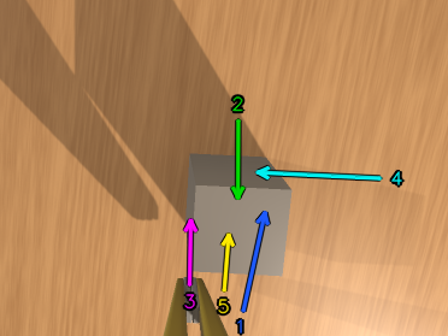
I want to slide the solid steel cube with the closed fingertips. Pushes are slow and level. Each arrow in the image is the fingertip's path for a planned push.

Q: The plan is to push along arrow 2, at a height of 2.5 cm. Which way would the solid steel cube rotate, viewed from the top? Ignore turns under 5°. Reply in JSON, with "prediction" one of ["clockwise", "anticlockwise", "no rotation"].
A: {"prediction": "no rotation"}
